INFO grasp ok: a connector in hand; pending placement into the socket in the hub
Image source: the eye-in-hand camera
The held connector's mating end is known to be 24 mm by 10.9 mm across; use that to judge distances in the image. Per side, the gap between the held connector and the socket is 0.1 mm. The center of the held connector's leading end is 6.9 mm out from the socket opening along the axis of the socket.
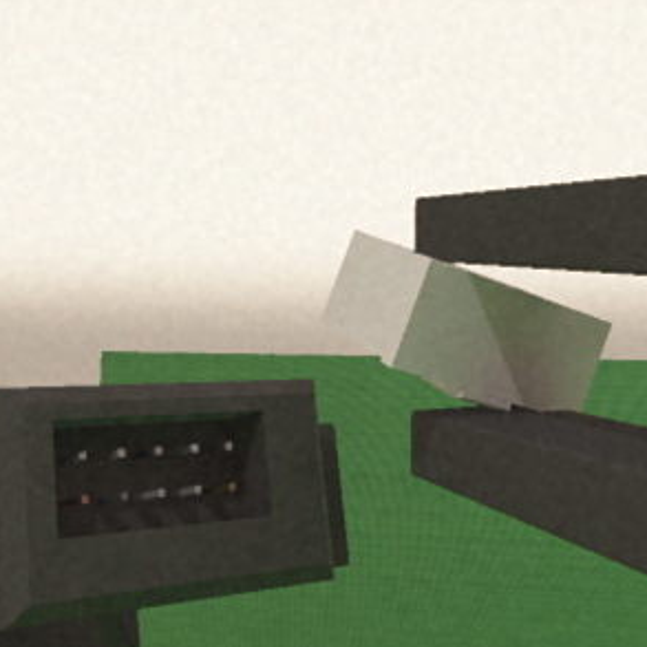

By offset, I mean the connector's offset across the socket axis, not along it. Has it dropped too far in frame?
No
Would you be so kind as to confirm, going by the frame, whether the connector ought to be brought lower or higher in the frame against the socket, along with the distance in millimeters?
Lower, 9.8 mm
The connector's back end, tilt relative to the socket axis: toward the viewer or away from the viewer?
toward
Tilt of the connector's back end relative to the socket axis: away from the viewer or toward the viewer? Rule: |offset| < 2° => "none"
toward
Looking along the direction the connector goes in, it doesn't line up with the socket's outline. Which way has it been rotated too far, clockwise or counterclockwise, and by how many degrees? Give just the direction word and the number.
clockwise 14.4
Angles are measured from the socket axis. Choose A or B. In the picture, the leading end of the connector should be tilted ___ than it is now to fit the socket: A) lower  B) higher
A
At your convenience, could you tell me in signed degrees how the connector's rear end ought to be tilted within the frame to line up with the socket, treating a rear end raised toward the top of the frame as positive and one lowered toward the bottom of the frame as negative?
+24.3°
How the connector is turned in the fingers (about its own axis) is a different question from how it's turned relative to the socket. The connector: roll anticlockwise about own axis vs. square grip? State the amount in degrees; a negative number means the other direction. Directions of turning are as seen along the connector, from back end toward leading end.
-16.3
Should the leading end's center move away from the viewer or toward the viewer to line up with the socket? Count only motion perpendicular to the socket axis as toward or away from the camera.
toward
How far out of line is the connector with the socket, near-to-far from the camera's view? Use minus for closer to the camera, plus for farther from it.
+33.3 mm
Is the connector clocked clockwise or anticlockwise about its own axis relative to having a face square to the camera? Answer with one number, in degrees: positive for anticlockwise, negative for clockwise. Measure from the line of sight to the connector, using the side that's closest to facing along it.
6.2
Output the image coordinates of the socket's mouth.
[167, 470]
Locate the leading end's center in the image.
[420, 302]
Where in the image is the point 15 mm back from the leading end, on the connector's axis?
[494, 338]
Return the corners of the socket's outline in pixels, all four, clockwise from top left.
[52, 419], [262, 410], [272, 515], [57, 539]
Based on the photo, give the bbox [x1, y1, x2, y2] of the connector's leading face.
[318, 228, 513, 370]
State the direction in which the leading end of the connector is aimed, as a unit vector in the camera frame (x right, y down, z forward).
[-0.48, -0.15, 0.86]
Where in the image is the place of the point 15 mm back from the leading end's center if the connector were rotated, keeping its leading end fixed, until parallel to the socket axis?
[509, 272]
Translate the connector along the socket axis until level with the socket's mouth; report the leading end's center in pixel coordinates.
[384, 314]
